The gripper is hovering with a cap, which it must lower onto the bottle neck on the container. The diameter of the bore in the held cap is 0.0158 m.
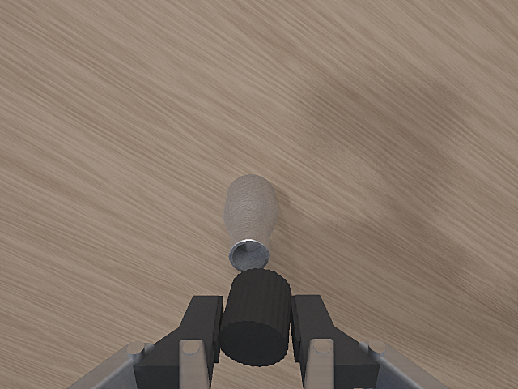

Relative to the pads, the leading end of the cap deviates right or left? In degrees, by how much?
Right, 8 degrees
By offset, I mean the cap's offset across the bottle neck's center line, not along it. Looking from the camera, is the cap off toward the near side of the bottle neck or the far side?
Far side
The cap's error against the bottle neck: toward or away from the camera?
Away
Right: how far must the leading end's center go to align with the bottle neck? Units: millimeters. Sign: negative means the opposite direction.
-4.4
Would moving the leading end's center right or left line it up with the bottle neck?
Left
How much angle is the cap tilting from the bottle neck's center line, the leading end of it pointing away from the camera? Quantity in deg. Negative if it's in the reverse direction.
-7
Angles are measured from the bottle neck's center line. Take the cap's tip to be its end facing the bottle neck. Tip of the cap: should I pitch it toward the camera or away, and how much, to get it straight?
Away, 7°
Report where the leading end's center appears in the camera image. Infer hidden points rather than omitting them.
(261, 291)
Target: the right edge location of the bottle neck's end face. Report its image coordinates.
(269, 257)
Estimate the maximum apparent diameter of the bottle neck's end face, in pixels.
41 px
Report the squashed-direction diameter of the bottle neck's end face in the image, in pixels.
34 px
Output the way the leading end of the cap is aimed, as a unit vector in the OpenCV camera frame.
[0.13, -0.51, 0.85]
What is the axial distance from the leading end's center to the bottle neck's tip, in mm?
7.8 mm
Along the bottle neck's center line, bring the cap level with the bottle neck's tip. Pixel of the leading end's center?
(261, 277)
